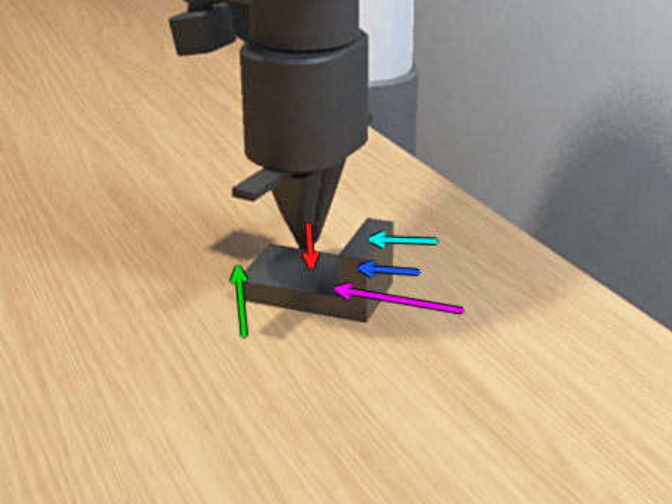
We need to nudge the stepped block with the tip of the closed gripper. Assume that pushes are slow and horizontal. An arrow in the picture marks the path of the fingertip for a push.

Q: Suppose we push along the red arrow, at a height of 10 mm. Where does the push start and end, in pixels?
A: From (308, 225) to (311, 266)

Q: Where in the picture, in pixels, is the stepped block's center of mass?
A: (330, 274)

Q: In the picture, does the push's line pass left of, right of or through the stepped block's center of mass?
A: Left of it

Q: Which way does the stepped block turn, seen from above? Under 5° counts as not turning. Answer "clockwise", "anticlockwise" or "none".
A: anticlockwise
